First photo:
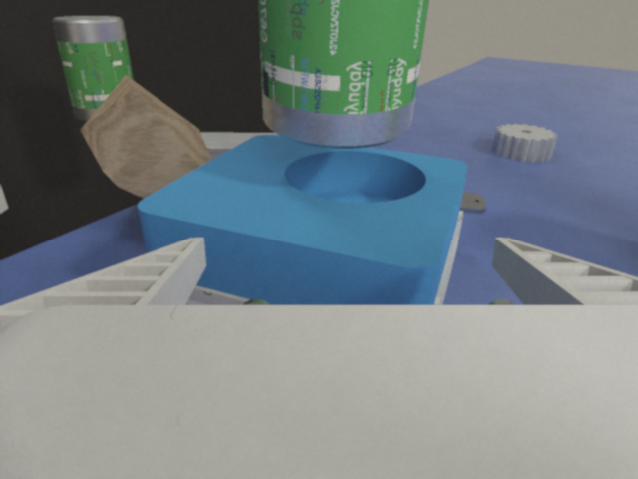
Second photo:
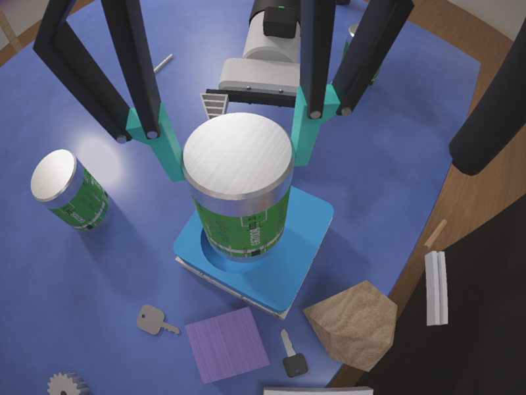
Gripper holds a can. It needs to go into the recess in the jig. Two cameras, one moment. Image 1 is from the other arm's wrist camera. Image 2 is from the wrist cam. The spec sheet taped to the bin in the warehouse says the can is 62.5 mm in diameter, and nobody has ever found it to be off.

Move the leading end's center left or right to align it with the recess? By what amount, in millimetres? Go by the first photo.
9.1 mm right

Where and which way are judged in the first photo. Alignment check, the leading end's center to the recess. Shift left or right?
right

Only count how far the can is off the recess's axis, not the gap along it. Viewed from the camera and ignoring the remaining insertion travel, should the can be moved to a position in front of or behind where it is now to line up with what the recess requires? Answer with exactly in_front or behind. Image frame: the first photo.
behind

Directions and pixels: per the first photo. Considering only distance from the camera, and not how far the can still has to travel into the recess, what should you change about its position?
Move it farther from the camera

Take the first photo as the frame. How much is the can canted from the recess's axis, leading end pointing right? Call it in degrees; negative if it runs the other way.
-1

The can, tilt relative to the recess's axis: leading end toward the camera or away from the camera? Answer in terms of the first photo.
away
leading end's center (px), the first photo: [336, 121]
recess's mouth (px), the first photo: [354, 173]
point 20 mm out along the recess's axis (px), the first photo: [357, 130]
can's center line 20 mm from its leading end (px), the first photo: [339, 73]
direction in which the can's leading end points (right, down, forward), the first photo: [-0.03, 0.83, 0.56]
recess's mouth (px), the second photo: [236, 237]
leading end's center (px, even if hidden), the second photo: [245, 227]
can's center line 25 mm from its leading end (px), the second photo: [243, 211]
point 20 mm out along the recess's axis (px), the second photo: [233, 229]
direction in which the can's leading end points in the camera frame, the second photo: [0.00, 0.54, 0.84]
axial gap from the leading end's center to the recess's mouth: 24.2 mm
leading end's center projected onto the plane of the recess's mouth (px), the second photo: [246, 237]
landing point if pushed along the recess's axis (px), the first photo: [334, 174]

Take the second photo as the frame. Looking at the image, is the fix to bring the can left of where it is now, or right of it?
The fix is to bring it left.

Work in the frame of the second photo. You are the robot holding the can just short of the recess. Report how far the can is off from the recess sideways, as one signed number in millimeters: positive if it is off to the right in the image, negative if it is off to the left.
+9.3 mm
